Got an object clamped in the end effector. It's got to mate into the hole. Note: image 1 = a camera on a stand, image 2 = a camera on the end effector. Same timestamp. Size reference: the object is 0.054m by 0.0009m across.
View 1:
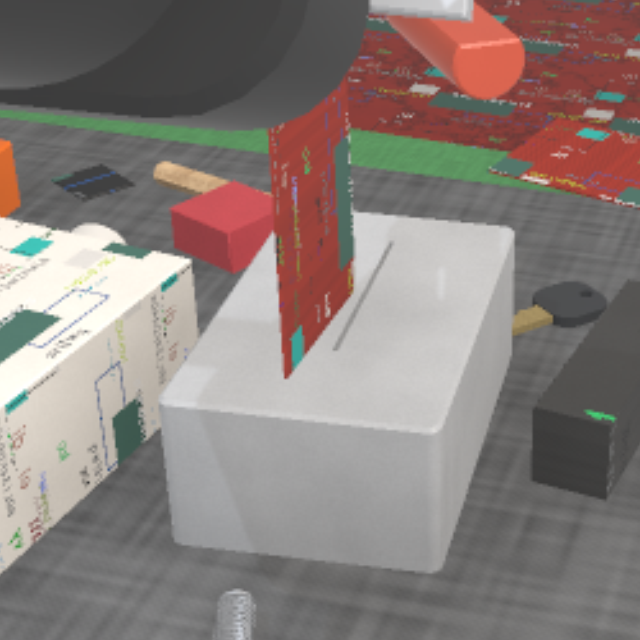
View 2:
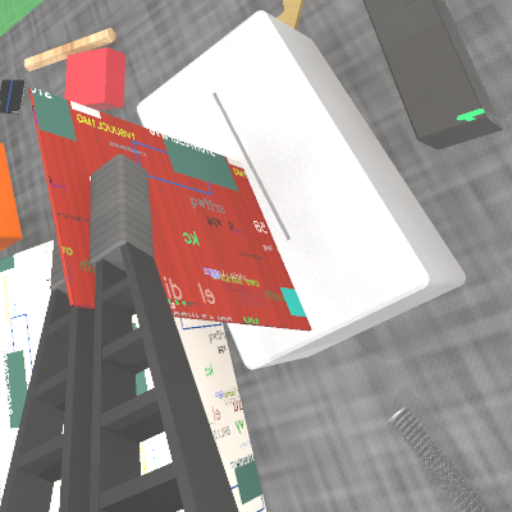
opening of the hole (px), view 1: (365, 292)
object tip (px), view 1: (322, 330)
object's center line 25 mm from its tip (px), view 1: (317, 224)
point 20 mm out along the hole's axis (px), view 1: (362, 218)
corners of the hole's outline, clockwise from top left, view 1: (388, 243), (393, 244), (338, 348), (333, 347)
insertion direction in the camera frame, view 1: [-0.05, 0.87, 0.49]
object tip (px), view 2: (272, 239)
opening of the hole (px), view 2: (248, 161)
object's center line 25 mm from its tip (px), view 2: (220, 226)
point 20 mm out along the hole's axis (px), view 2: (215, 153)
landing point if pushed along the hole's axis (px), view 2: (278, 239)
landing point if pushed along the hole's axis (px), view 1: (323, 345)
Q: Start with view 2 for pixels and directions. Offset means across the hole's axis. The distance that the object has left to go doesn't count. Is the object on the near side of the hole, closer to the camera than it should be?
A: Yes
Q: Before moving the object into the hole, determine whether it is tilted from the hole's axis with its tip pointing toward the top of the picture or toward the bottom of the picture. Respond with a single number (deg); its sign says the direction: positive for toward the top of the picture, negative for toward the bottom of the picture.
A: -4.9
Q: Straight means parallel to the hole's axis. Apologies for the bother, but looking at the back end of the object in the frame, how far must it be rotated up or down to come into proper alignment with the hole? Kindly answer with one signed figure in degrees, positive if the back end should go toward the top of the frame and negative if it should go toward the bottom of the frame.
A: -4.9°
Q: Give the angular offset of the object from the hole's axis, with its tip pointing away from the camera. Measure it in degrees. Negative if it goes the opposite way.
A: -7.2
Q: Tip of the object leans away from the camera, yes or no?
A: No
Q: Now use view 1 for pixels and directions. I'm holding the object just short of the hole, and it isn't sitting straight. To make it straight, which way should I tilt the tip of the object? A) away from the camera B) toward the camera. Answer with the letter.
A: A
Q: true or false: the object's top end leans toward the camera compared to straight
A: false
